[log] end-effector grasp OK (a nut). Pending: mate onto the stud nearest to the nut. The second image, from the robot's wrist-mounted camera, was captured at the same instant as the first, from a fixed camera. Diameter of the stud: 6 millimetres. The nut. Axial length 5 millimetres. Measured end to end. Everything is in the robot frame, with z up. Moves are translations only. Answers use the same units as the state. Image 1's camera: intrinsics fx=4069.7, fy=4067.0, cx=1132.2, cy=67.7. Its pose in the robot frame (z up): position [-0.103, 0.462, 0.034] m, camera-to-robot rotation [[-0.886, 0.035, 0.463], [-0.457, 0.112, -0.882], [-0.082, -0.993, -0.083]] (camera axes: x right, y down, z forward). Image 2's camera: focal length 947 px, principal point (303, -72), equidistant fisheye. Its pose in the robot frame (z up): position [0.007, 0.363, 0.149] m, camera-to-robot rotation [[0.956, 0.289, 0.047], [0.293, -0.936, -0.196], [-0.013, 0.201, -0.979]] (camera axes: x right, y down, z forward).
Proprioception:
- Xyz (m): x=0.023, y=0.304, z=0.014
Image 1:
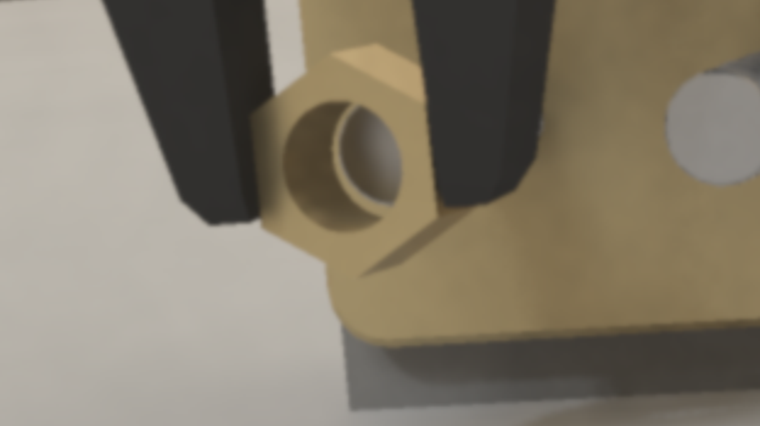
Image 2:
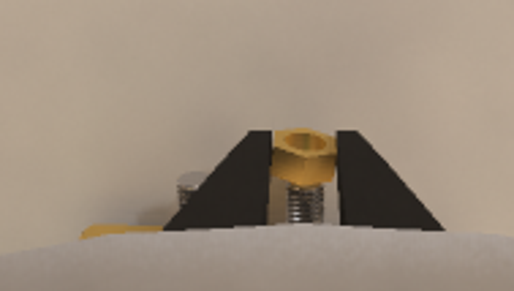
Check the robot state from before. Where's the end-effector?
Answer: x=0.023, y=0.304, z=0.014

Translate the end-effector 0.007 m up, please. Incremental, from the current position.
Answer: x=0.000, y=0.000, z=0.007
